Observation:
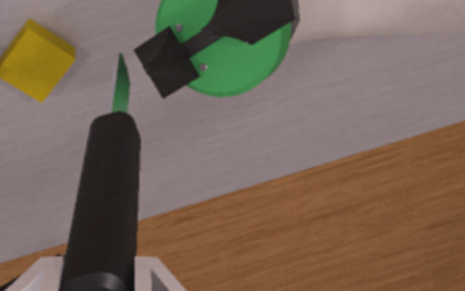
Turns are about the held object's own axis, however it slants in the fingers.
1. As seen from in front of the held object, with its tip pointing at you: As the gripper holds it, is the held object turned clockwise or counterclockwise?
Clockwise
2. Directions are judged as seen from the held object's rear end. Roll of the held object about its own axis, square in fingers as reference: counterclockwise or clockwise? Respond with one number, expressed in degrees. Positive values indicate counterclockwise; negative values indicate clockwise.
+18
